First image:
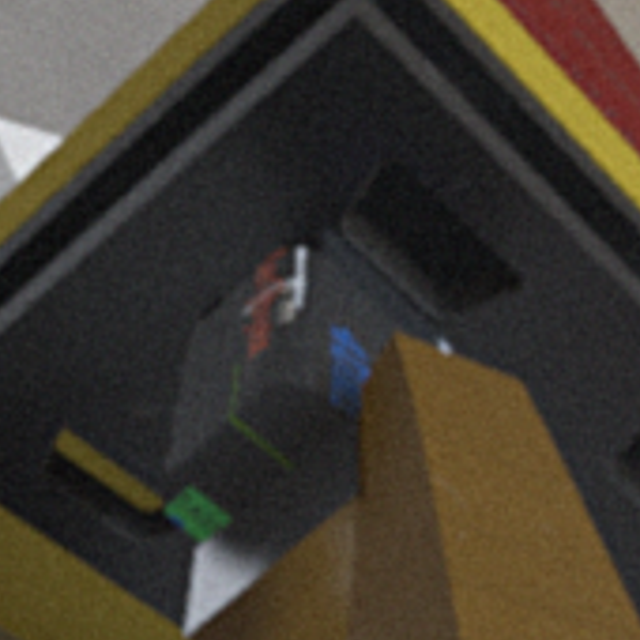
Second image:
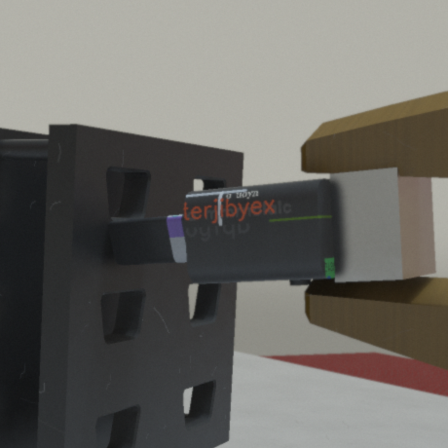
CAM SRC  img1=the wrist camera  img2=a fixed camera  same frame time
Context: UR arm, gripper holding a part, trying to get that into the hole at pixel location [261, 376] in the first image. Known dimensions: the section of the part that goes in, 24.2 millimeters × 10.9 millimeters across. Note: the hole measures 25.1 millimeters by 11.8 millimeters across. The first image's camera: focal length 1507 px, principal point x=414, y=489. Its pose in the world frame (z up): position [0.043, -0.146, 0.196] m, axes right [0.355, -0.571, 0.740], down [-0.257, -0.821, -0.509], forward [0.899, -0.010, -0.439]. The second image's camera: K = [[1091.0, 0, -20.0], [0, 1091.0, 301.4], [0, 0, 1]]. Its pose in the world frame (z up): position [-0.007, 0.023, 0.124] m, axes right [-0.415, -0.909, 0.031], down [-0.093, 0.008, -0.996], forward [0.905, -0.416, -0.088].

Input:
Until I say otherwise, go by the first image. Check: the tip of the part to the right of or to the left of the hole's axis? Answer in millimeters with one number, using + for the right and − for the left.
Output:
12.5
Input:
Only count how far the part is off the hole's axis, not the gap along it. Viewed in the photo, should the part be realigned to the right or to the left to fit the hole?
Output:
Left
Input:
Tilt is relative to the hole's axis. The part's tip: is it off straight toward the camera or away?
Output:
Away, by 7.5°.
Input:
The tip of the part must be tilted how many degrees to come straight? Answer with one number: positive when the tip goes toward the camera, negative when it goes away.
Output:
+7.5°
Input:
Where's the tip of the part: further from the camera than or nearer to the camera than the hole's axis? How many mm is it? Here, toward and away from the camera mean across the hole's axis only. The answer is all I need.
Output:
Nearer, 13.6 mm
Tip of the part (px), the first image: x=360, y=308
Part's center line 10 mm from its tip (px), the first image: x=361, y=344
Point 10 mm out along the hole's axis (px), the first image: x=257, y=422
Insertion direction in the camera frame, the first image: [-0.01, -0.66, 0.75]
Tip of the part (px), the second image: x=132, y=242
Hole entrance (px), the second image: x=123, y=315
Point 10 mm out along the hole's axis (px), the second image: x=160, y=319
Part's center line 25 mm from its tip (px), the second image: x=226, y=235
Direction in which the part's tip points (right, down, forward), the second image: [-0.80, 0.03, 0.60]
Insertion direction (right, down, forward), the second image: [-0.84, -0.07, 0.54]
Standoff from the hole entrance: 1.5 mm
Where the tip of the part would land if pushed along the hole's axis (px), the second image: x=127, y=242
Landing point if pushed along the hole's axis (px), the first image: x=360, y=301
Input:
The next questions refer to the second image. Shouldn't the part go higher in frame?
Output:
No
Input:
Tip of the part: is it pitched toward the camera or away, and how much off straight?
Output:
Away, 4.8°
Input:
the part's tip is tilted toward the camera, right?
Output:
no
